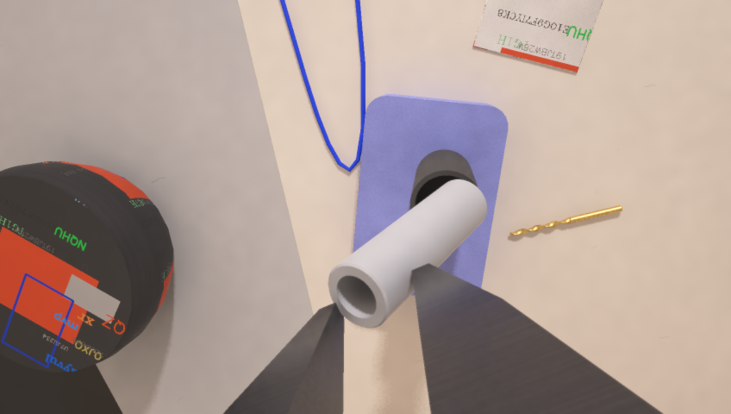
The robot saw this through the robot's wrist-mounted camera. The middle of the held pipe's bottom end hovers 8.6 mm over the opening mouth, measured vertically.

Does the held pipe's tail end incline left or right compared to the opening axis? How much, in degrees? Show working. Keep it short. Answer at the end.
Tip at [461, 204]
50 mm back along its center line: [400, 258]
If it were straight, that would be at [469, 245]
The difference has a component of 68.5 px left
At about 3.13 px/mm, that's 68.5 / 3.13 = 21.9 mm
Its tail end leans asin(21.9 / 50) = 26° that way, so its tip points right
Answer: left, 26 deg

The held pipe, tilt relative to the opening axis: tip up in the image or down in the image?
up

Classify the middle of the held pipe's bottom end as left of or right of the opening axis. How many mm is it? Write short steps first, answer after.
Tip at [461, 204], opening at [445, 205]
Gap along the axis ≈ 8.6 mm
Pushed straight in, it lands at [460, 199]
Its miss has a component of 14.6 px right
Scale that way ≈ 2.37 px/mm
Offset = 14.6 / 2.37 = 6.2 mm
Answer: right, 6.2 mm

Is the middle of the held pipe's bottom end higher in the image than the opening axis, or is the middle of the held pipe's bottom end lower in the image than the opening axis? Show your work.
Tip at [461, 204], opening at [445, 205]
Gap along the axis ≈ 8.6 mm
Pushed straight in, it lands at [460, 199]
Its miss has a component of 6.5 px up in the image
Scale that way ≈ 2.26 px/mm
Offset = 6.5 / 2.26 = 2.9 mm
Answer: higher

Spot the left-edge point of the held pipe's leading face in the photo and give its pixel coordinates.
[437, 199]

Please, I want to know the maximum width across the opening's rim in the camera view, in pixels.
62 px

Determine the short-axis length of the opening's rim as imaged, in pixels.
59 px

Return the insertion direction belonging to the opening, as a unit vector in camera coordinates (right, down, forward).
[0.14, -0.26, 0.96]
